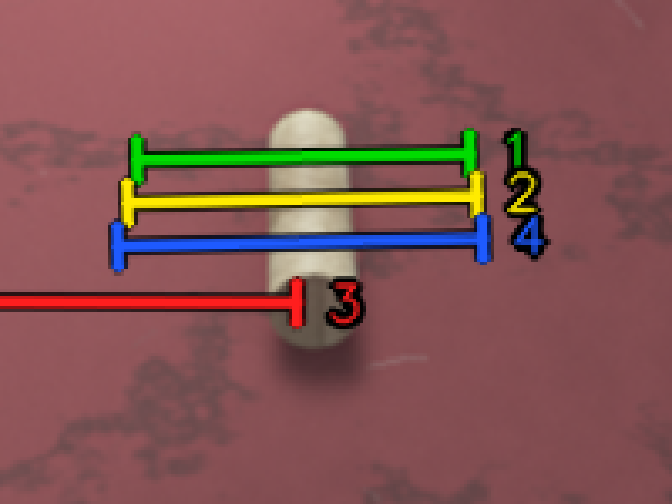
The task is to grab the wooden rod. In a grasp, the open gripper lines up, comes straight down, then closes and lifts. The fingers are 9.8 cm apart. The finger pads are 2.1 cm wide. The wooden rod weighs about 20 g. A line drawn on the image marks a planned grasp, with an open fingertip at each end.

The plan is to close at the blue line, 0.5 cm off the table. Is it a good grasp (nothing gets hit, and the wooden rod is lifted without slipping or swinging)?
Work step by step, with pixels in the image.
Open fingertips: (117, 246) and (482, 238)
Way in: clear.
The fingers overlap it by 1.7 cm from their tips.
Width at the pads: 2.2 cm
Once gripped, the pads press on it head-on.
Weight: about 20 g
Center of mass: (310, 220), 0.1 cm horizontally from the middle of where it's gripped
The pads can hold that.
Answer: Yes
